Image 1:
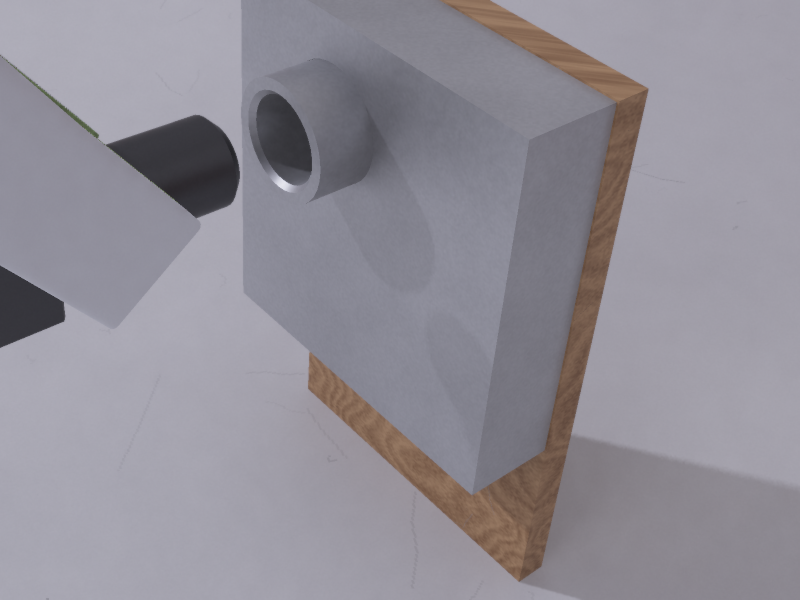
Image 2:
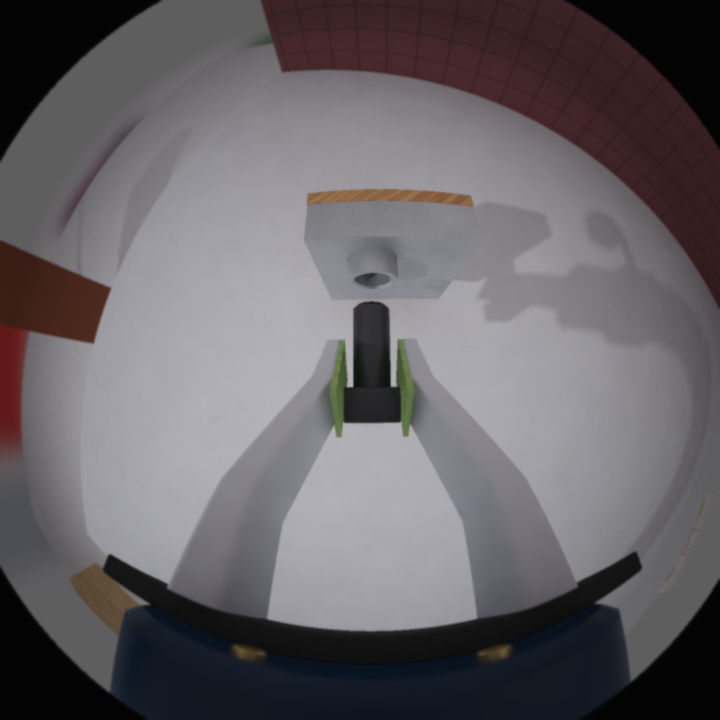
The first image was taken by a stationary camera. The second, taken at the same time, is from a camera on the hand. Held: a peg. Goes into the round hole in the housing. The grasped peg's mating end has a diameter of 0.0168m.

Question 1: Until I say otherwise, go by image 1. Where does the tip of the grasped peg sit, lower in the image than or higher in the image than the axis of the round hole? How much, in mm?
higher, 1.0 mm

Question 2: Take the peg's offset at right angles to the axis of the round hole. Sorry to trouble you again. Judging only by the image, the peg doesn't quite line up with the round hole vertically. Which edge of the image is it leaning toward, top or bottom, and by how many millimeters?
Top, 1.0 mm

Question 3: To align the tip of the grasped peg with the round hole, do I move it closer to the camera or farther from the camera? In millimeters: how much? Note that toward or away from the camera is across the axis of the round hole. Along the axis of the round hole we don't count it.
closer, 0.6 mm

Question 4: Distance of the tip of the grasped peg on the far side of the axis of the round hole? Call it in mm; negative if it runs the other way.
0.6
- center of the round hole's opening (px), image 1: (279, 141)
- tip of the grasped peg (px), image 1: (219, 157)
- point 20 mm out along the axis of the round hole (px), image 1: (184, 177)
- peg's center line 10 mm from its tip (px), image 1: (169, 175)
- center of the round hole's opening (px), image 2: (372, 281)
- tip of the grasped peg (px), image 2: (371, 305)
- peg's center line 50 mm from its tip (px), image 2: (372, 416)
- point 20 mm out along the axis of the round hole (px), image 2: (373, 322)
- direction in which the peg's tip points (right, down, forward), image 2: [-0.01, -1.00, 0.09]
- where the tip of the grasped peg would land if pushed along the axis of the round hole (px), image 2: (370, 281)
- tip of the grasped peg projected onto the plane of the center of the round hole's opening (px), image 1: (275, 137)

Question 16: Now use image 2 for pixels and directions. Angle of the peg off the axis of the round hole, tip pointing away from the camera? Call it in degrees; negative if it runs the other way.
0.1

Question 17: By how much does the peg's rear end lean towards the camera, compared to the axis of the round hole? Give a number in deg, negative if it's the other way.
0.1
